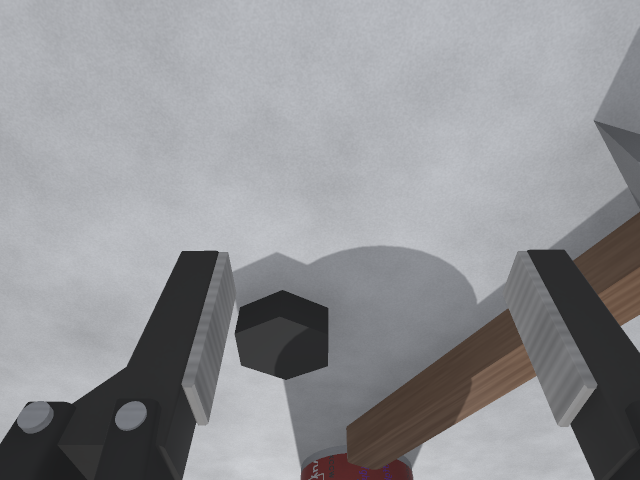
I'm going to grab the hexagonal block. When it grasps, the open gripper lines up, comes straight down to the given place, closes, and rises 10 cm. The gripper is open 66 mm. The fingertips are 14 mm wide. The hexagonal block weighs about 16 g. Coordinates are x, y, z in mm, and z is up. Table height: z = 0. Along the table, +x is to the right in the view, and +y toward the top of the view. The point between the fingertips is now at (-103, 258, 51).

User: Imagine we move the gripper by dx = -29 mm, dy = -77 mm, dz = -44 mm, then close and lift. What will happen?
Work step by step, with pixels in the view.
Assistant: Open fingertips: (206, 329) and (359, 329)
Their height above the table: 7 mm
Way in: clear.
The fingers overlap it by 8 mm from their tips.
Width at the pads: 38 mm
Once gripped, the pads press on it head-on.
Weight: about 16 g
Center of mass: (284, 336), 5 mm horizontally from the middle of where it's gripped
The pads can hold that.
Answer: It's held firmly, and lifts cleanly.

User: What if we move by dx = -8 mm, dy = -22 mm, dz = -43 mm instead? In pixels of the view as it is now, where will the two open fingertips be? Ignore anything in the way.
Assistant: (237, 229) and (427, 229)

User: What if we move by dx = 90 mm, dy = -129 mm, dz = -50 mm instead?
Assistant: (454, 384) and (583, 385)

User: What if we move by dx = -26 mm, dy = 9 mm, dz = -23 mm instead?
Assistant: (144, 186) and (390, 185)

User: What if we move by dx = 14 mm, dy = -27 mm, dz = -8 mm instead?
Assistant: (295, 319) and (520, 319)

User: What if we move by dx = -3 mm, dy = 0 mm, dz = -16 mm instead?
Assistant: (231, 231) and (478, 230)

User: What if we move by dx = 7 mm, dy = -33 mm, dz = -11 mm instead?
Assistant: (275, 325) and (490, 325)

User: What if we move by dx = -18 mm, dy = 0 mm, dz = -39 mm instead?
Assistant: (195, 183) and (408, 182)
